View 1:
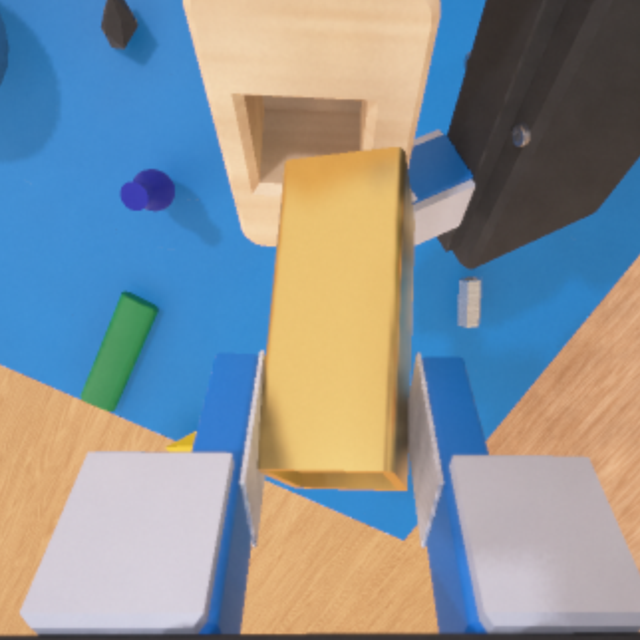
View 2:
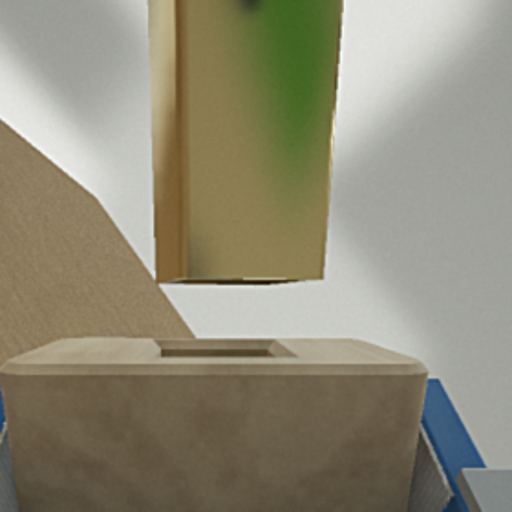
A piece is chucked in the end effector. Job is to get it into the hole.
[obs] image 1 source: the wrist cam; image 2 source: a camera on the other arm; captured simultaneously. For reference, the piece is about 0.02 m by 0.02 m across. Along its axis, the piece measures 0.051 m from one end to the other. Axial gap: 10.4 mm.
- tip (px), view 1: [354, 196]
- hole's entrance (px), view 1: [307, 153]
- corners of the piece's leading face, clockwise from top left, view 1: [281, 160], [404, 145], [415, 226], [315, 235]
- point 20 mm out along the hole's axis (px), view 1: [303, 249]
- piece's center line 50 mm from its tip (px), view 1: [337, 475]
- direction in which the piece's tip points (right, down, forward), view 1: [0.06, -0.97, 0.23]
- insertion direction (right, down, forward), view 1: [0.02, -0.97, 0.23]
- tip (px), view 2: [232, 282]
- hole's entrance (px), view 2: [215, 347]
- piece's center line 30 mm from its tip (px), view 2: [236, 33]
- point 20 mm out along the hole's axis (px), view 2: [217, 217]
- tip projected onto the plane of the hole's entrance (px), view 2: [231, 354]
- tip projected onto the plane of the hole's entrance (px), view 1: [355, 146]
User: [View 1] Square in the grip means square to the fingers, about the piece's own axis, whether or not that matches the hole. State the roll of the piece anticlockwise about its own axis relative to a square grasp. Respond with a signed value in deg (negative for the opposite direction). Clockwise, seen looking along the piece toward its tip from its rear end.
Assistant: 15
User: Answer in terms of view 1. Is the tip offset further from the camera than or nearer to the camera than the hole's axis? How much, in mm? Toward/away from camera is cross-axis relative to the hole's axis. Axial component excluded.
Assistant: nearer, 2.2 mm
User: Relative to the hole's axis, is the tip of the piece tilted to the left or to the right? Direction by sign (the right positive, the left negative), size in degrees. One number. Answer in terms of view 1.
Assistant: 2
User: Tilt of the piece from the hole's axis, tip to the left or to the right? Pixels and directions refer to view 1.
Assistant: right
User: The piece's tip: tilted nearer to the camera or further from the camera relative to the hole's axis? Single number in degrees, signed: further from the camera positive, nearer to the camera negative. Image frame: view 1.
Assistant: 0
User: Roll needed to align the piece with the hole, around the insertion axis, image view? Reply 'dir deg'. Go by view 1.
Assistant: cw 15
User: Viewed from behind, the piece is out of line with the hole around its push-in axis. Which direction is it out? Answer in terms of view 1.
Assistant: Counterclockwise
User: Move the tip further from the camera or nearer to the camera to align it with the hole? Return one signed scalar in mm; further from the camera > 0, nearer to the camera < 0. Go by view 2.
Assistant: 8.5
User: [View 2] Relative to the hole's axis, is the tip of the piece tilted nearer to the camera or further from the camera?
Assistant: nearer
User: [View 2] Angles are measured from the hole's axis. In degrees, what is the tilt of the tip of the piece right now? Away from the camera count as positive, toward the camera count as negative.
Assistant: -2°
